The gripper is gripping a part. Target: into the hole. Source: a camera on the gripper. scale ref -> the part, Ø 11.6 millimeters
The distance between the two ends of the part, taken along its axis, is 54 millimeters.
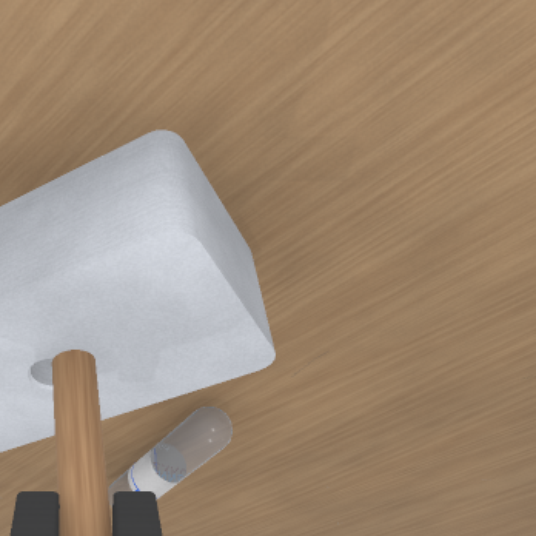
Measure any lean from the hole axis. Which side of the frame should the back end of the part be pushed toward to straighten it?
Left
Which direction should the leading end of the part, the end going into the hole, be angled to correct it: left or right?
right
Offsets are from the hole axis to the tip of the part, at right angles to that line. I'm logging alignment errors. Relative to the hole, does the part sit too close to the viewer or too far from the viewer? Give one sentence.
It sits too close to the viewer.
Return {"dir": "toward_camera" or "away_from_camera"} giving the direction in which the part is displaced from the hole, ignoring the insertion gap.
{"dir": "toward_camera"}
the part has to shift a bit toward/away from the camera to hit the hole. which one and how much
away, 6.8 mm
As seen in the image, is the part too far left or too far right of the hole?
Too far right
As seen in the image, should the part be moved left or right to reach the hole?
Left
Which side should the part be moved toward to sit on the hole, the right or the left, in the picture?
left
